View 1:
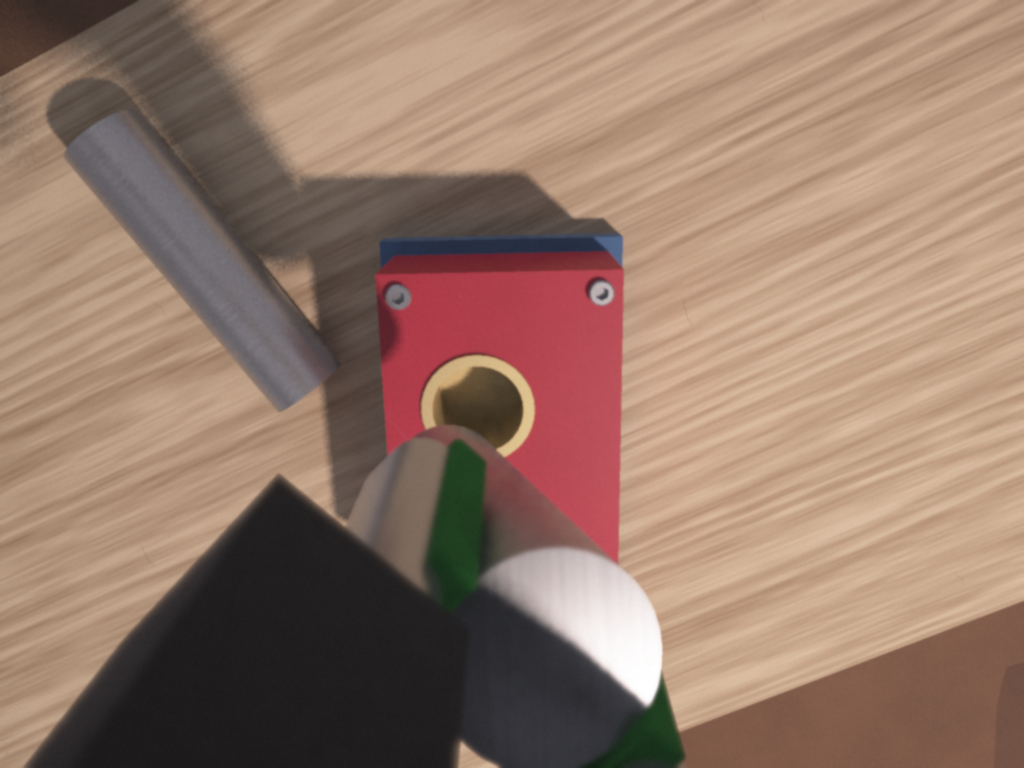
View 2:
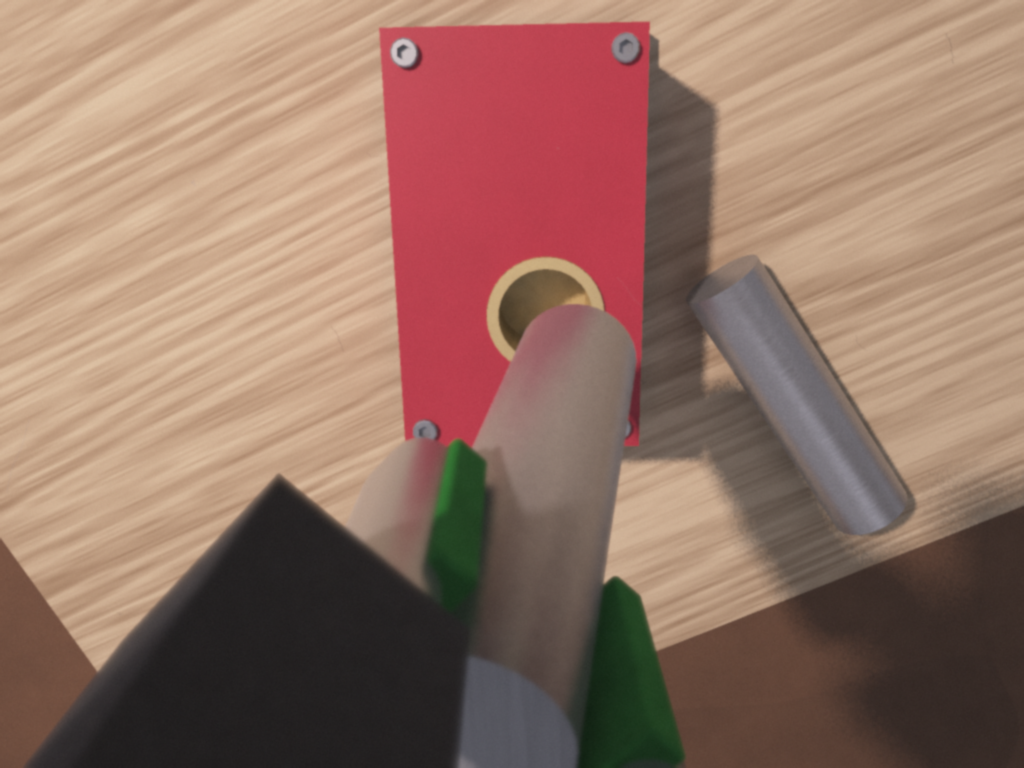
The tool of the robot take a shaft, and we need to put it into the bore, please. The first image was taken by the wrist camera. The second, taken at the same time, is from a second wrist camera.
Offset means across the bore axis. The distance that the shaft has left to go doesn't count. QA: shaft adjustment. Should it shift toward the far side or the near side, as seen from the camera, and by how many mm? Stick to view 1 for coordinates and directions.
Near side, 1 mm

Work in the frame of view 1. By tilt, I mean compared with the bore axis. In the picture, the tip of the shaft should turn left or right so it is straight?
right

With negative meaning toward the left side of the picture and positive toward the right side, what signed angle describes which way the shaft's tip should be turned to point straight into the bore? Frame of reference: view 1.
+9°

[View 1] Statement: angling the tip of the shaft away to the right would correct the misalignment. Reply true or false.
true

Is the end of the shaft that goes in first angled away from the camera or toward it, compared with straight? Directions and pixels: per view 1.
away

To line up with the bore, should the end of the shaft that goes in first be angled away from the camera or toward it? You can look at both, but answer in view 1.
toward

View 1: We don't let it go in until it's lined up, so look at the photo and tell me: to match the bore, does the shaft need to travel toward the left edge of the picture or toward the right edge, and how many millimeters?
Toward the right edge, 4 mm

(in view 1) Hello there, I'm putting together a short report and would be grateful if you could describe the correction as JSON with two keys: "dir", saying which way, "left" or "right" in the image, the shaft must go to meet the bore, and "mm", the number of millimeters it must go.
{"dir": "right", "mm": 4}
